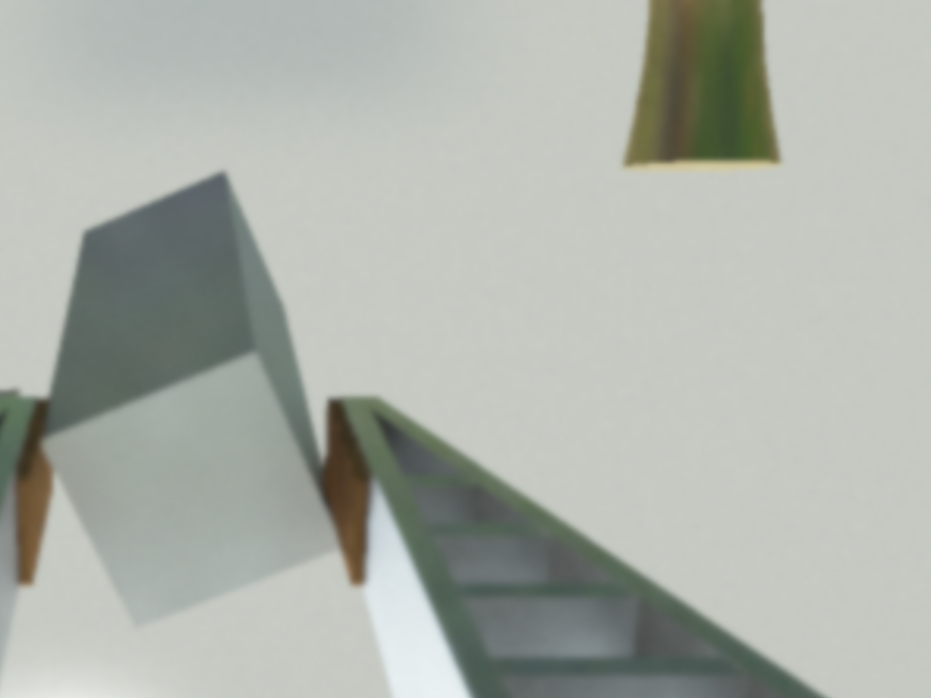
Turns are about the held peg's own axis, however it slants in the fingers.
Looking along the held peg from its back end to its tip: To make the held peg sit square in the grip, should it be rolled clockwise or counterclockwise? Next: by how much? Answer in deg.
24° clockwise

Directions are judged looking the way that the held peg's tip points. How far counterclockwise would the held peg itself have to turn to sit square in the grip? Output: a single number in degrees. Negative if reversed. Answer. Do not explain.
-24

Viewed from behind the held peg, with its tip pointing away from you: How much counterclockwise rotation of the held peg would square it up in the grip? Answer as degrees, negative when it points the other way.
-24
